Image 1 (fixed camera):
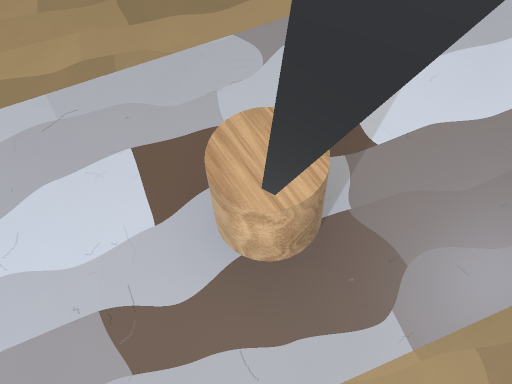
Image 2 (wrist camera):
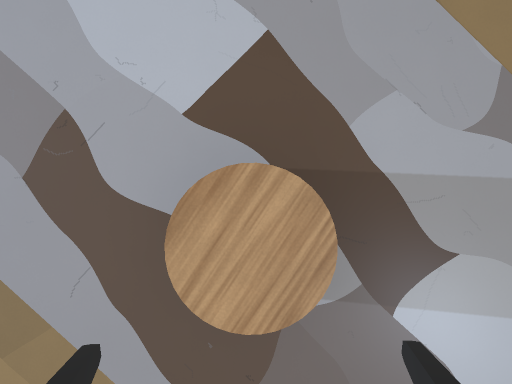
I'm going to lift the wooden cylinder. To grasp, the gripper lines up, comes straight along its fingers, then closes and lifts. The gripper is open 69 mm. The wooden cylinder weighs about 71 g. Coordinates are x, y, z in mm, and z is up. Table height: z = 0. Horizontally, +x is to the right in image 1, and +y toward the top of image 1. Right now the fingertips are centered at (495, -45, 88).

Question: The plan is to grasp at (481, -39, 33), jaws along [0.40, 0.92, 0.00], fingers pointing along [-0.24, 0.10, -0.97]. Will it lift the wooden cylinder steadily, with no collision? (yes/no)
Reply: yes
